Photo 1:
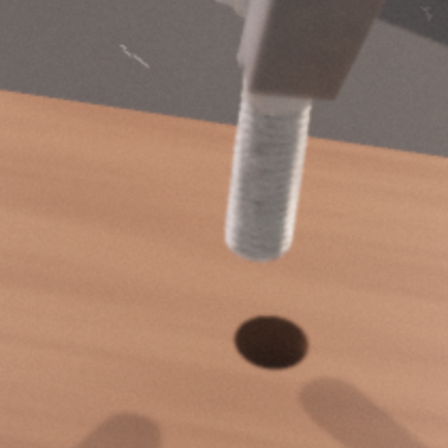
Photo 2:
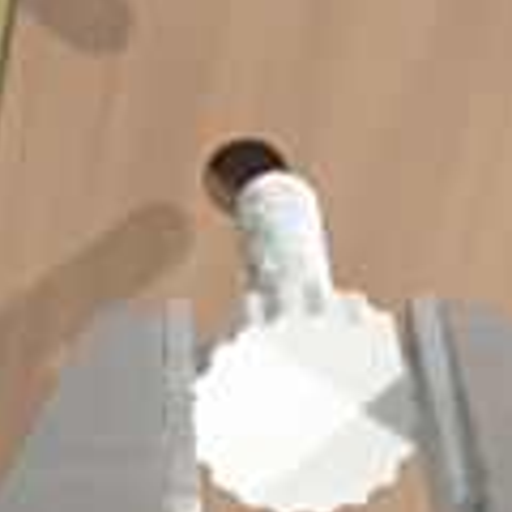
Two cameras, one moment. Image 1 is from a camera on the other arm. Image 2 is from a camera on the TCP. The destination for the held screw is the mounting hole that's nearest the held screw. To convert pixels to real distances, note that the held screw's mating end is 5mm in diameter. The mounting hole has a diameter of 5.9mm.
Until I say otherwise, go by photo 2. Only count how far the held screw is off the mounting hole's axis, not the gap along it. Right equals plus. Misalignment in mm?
2 mm
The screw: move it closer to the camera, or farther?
Farther
